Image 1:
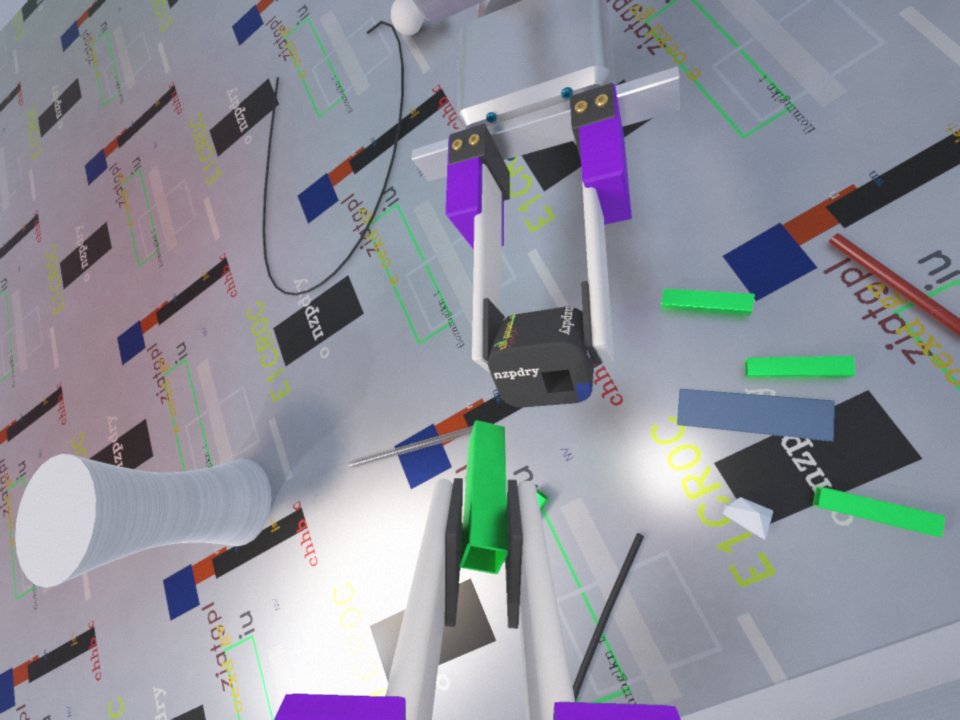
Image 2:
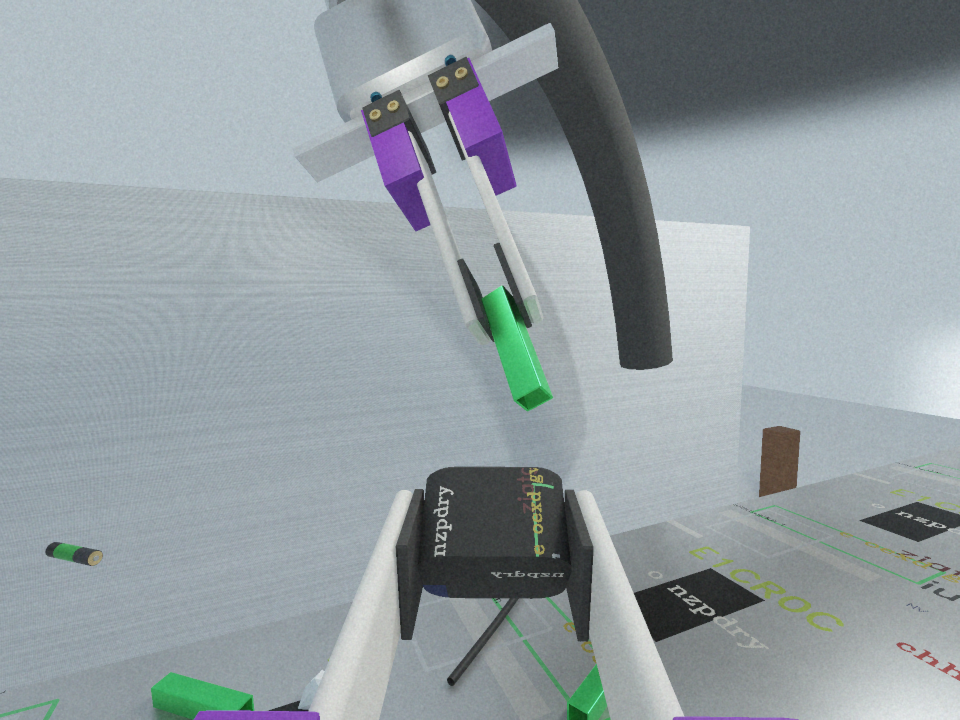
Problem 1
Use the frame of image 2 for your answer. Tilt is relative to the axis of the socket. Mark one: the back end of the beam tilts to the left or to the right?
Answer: left
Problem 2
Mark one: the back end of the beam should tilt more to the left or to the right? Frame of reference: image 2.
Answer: right
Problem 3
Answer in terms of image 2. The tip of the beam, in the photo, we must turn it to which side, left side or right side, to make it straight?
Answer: left
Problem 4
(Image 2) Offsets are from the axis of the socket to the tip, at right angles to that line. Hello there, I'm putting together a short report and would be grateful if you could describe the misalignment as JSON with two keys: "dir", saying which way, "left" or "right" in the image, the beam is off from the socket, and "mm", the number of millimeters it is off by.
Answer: {"dir": "right", "mm": 19.2}
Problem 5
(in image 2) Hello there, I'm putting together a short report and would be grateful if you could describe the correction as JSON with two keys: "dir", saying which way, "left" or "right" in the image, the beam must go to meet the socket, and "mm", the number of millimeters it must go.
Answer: {"dir": "left", "mm": 19.2}
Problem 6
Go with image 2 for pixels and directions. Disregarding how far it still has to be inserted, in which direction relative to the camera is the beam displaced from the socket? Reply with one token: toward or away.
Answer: toward
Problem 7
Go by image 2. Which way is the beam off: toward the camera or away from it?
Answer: Toward the camera, 5.5 mm.
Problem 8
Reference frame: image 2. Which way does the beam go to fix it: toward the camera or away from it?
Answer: Away from the camera, 5.5 mm.
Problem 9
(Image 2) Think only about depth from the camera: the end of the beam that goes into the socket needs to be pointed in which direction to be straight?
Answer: Toward the camera
